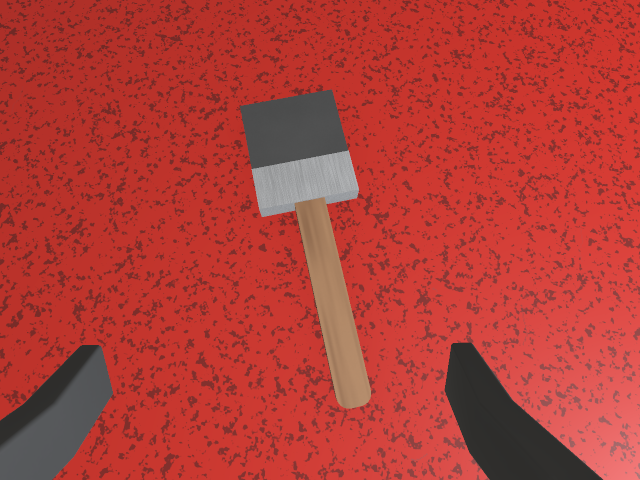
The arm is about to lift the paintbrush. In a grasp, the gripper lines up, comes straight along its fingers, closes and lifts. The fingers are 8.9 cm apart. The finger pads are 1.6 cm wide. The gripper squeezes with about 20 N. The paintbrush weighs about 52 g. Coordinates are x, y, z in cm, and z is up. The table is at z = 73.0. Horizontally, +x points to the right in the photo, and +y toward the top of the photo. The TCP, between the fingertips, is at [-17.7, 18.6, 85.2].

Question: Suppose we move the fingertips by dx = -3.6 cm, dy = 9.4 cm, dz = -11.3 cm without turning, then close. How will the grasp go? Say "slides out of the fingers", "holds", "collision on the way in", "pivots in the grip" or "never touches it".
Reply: collision on the way in

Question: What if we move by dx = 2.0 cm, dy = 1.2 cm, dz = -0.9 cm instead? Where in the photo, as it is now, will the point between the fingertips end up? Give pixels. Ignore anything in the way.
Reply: [351, 327]

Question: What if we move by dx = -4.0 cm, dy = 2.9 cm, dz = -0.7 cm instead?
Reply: [150, 266]

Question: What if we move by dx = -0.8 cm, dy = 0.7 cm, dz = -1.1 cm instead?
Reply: [256, 345]

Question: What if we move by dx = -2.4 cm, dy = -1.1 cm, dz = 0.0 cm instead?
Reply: [181, 416]

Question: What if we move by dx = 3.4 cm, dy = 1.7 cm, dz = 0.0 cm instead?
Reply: [403, 305]

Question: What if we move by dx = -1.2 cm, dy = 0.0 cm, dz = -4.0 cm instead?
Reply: [254, 368]

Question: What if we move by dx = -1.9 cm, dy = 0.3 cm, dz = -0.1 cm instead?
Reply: [207, 358]
